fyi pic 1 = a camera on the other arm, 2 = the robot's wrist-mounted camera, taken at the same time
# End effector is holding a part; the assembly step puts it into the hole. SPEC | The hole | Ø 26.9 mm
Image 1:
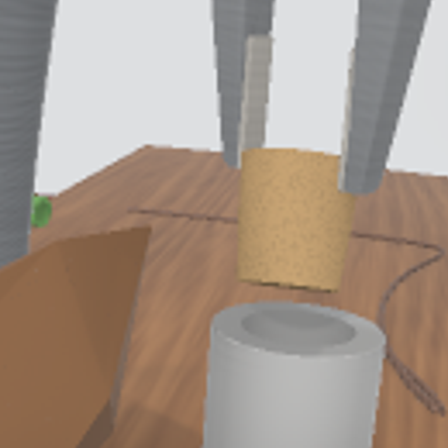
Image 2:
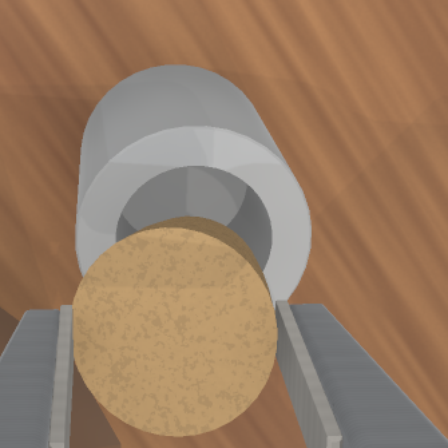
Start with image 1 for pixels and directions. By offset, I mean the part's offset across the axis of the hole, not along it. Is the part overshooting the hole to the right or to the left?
left
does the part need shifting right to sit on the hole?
yes
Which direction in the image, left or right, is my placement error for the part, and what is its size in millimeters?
Left, 4 mm
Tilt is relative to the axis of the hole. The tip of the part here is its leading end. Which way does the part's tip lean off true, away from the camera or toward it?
Toward
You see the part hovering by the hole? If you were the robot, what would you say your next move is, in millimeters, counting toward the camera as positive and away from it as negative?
-2 mm
